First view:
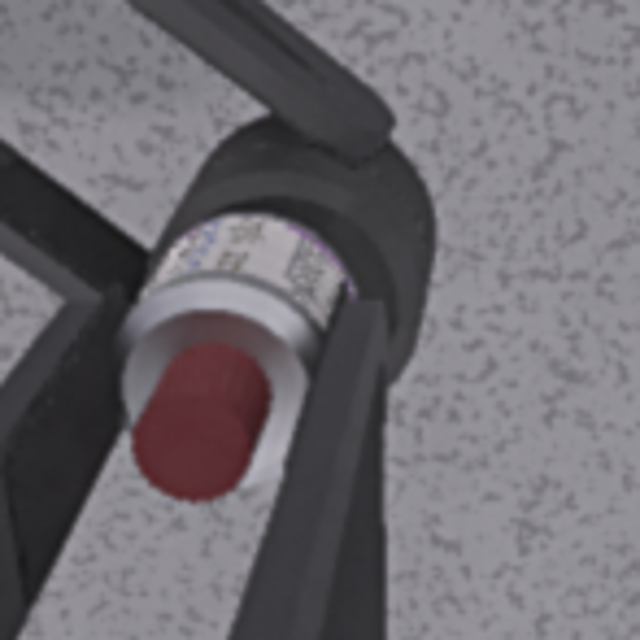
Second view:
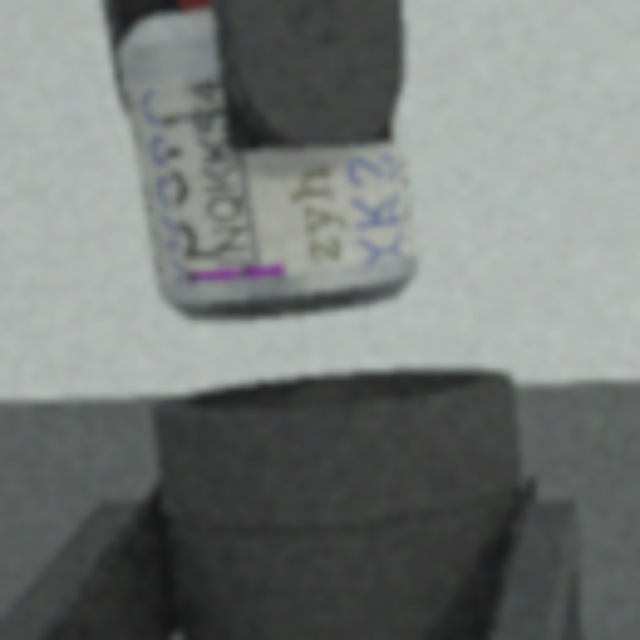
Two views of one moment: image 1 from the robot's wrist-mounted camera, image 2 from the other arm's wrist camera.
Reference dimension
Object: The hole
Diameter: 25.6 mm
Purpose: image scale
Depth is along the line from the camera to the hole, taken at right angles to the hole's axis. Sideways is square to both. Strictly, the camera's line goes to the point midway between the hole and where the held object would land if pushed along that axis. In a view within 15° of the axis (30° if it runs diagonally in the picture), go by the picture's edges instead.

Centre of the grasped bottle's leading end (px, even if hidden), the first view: [259, 302]
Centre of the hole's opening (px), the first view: [284, 303]
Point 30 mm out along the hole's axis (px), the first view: [238, 426]
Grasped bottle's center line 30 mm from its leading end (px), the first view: [204, 420]
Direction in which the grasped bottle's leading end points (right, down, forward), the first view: [0.00, -0.41, 0.91]
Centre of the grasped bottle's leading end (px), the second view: [294, 308]
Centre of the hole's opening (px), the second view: [334, 389]
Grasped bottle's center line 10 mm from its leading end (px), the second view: [277, 188]
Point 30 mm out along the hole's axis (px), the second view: [295, 34]
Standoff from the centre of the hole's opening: 7.5 mm
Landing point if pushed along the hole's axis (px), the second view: [304, 395]
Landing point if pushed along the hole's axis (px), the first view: [270, 276]
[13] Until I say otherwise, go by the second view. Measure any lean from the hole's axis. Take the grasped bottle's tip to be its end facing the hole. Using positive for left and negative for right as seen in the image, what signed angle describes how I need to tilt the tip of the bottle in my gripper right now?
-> 2°
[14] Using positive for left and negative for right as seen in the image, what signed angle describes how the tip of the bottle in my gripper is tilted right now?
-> -2°
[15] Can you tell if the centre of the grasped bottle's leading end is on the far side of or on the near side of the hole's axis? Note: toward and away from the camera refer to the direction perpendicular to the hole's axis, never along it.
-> Near side
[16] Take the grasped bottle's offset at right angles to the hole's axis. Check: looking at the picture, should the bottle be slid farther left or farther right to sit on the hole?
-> Farther right
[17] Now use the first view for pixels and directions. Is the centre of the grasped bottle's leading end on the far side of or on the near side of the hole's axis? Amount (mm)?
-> Near side, 2.5 mm
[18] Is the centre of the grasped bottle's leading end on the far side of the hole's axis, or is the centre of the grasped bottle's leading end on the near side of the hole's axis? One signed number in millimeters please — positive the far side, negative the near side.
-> -2.5
